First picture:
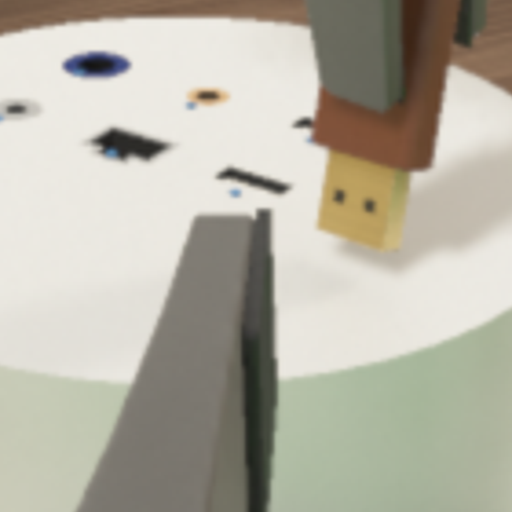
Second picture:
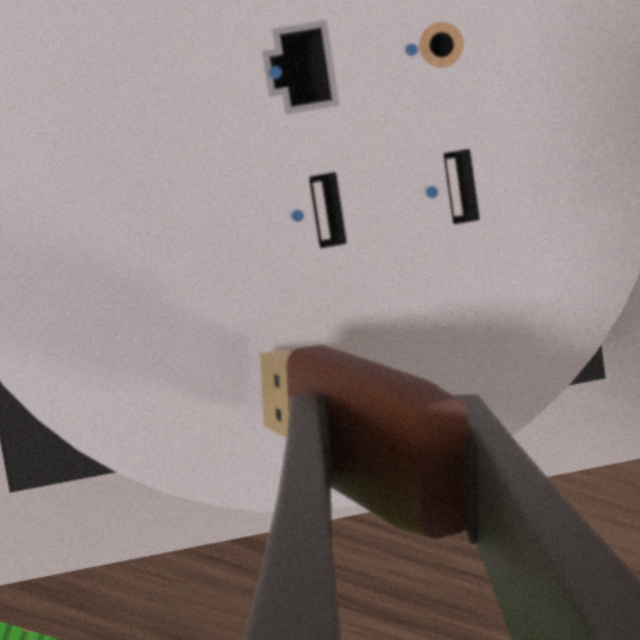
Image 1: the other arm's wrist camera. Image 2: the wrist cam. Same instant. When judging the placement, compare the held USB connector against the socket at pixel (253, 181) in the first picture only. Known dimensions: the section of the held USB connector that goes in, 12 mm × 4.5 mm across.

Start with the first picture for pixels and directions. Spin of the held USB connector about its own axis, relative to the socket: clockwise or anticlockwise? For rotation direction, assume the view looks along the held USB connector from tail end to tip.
clockwise

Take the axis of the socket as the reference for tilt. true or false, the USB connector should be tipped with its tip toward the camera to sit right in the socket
false

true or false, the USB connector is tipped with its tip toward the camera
true

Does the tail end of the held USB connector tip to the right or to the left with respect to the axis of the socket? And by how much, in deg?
9 degrees right

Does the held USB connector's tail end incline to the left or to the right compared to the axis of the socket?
right

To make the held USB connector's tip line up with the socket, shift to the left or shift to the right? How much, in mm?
15.5 mm left

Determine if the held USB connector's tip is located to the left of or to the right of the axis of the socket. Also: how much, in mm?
15.5 mm right

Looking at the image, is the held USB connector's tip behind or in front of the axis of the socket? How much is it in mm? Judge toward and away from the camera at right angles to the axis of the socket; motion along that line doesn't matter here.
25.7 mm in front

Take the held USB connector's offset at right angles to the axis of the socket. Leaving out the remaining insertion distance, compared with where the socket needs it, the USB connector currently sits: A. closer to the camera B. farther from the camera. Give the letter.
A
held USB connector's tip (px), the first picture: [357, 239]
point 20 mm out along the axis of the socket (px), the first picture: [254, 62]
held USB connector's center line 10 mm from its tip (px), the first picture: [368, 170]
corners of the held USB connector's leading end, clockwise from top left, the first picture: [314, 229], [332, 228], [400, 250], [382, 252]
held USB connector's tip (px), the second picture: [273, 387]
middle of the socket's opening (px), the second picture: [327, 210]
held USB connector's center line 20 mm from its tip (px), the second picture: [339, 418]
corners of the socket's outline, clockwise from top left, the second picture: [308, 176], [336, 171], [347, 244], [319, 249]
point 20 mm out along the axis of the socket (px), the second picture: [360, 225]
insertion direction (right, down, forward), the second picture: [-0.07, -0.07, 0.99]
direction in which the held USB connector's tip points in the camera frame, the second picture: [-0.38, 0.00, 0.93]
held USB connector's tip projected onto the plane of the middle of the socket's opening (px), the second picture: [269, 380]
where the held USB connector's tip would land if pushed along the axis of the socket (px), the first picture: [356, 265]
